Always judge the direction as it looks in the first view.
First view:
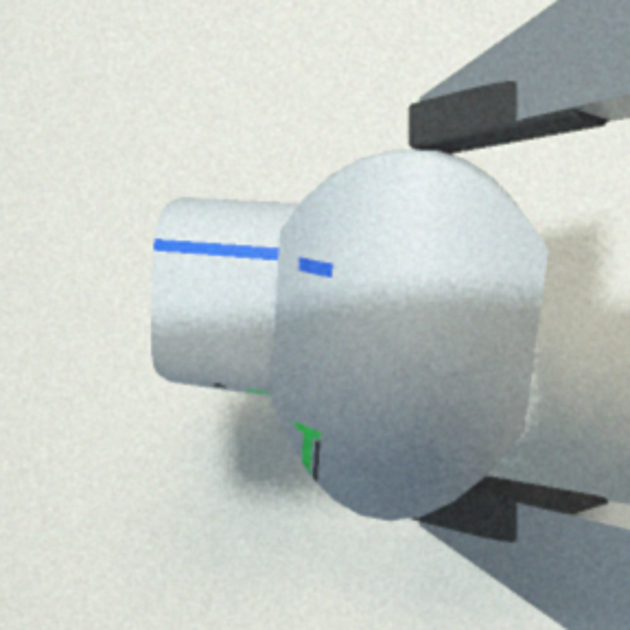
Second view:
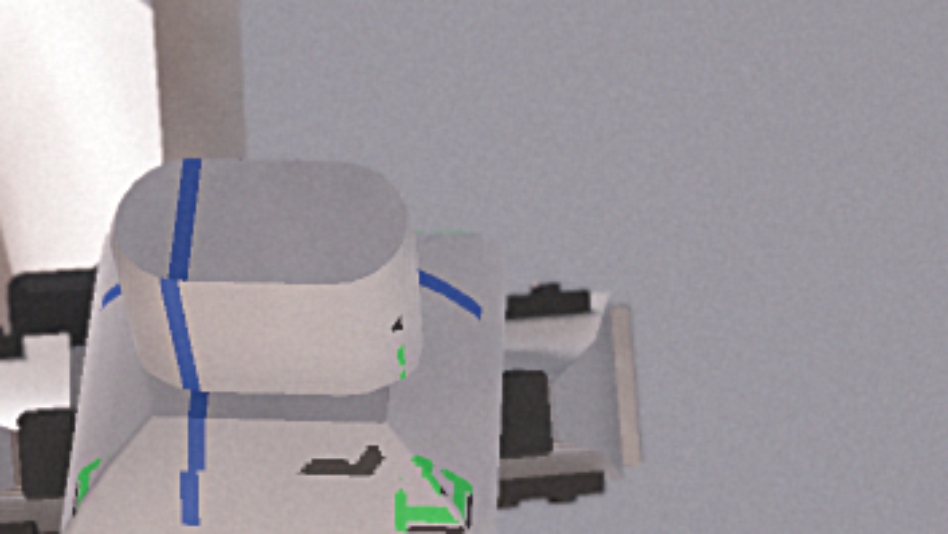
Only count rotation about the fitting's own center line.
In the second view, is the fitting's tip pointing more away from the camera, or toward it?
Toward

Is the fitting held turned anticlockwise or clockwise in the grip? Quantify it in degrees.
Anticlockwise, 10.9°
